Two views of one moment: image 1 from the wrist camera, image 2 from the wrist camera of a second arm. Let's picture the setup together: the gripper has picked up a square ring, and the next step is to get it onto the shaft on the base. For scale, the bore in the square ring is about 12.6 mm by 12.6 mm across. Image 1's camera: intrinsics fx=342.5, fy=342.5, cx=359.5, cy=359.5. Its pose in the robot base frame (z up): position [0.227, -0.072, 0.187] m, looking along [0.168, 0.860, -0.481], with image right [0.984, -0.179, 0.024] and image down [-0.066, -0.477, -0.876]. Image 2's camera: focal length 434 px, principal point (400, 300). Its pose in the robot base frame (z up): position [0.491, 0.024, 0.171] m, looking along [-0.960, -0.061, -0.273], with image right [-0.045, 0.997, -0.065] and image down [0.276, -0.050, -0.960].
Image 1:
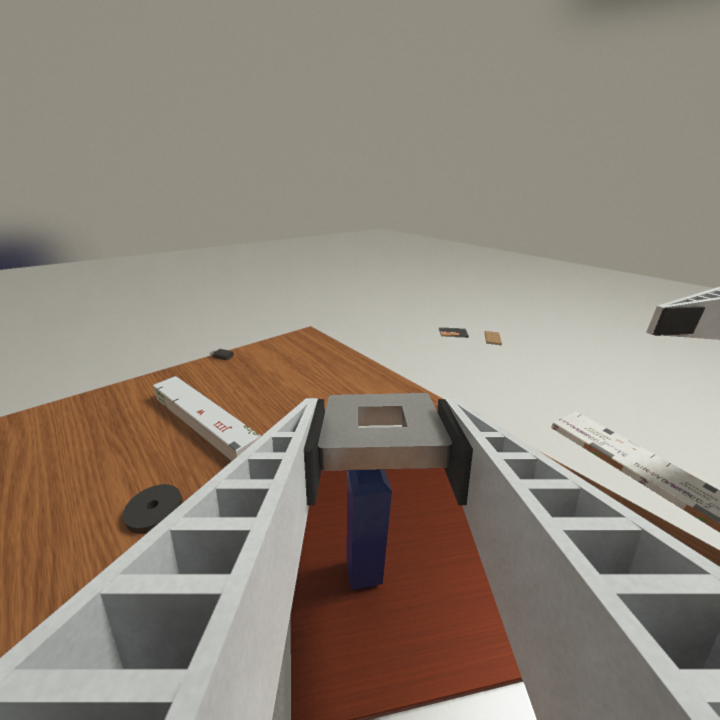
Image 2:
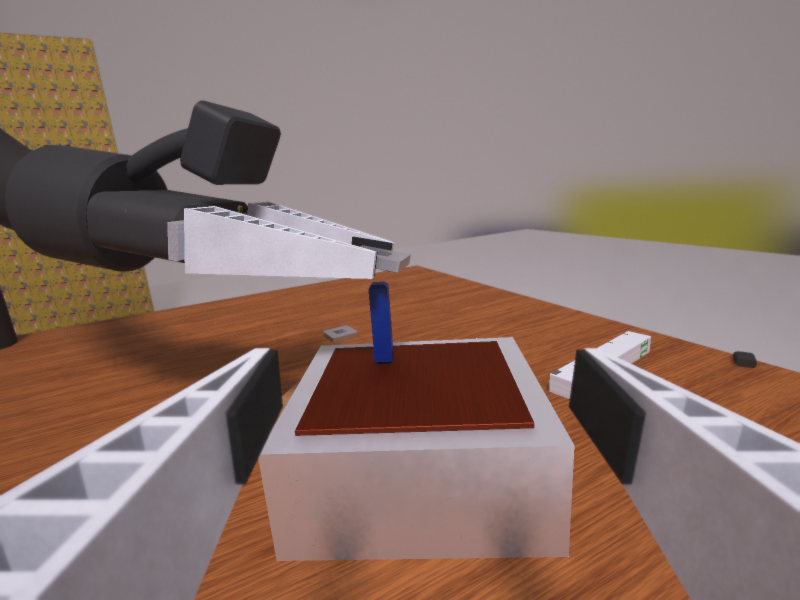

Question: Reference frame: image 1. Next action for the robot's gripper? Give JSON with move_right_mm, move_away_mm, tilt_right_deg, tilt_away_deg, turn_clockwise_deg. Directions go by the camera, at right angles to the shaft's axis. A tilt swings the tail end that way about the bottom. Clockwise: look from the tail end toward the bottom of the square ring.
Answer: {"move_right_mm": -2.8, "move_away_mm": -2.1, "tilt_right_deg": 4, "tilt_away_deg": -12, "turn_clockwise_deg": -10}
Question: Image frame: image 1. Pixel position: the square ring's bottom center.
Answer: (381, 436)
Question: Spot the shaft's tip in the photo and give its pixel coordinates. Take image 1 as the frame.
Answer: (369, 473)
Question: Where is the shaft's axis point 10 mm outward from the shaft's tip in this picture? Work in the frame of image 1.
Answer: (370, 447)
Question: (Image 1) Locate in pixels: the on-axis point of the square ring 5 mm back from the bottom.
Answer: (381, 419)
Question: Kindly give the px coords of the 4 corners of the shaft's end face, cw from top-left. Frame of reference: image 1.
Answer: (355, 466), (378, 463), (383, 481), (359, 484)
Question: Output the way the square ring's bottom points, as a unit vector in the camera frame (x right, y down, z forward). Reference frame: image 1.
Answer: [0.02, 0.96, 0.29]
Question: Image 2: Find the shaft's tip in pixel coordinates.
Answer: (378, 283)
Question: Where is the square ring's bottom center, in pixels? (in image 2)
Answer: (378, 263)
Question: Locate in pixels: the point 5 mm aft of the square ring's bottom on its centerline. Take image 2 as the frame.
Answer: (379, 254)
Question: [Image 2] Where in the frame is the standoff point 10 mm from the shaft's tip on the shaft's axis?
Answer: (376, 266)
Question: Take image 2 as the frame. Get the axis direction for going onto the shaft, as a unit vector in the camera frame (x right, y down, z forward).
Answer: [0.07, 0.96, 0.27]
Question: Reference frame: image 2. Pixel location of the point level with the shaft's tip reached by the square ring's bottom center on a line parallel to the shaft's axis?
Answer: (380, 284)
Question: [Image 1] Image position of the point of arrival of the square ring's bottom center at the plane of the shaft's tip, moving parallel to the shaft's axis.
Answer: (379, 468)
